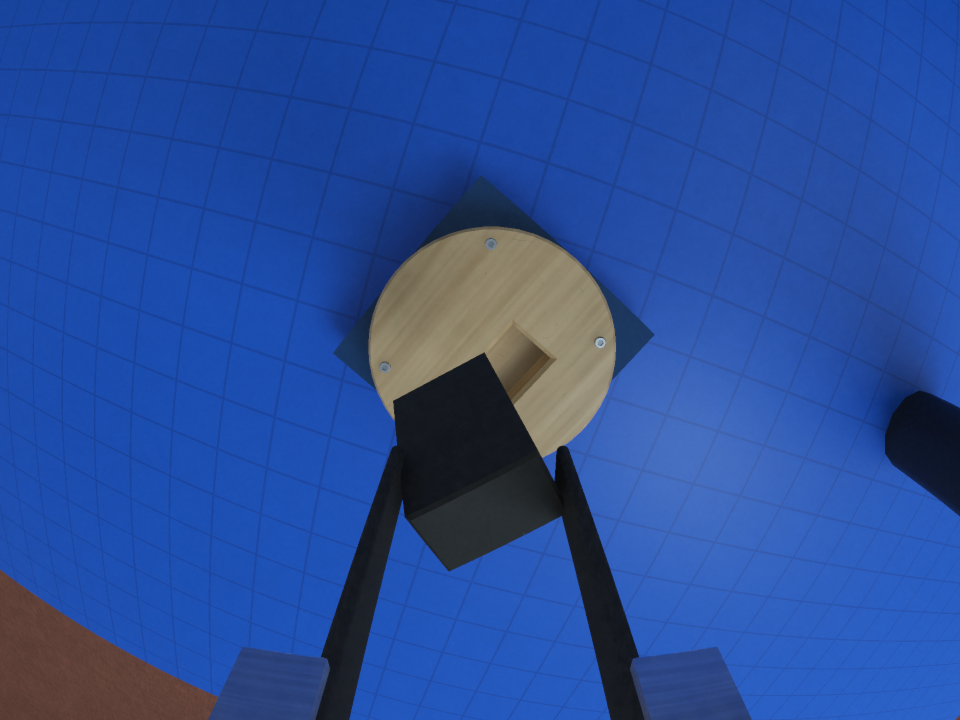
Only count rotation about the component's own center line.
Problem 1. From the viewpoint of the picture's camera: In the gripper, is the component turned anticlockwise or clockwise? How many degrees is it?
anticlockwise, 26 degrees
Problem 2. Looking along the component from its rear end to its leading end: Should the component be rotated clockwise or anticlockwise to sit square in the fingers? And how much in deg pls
clockwise, 26 degrees
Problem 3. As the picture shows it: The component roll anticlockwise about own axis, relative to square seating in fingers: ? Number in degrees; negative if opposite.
26
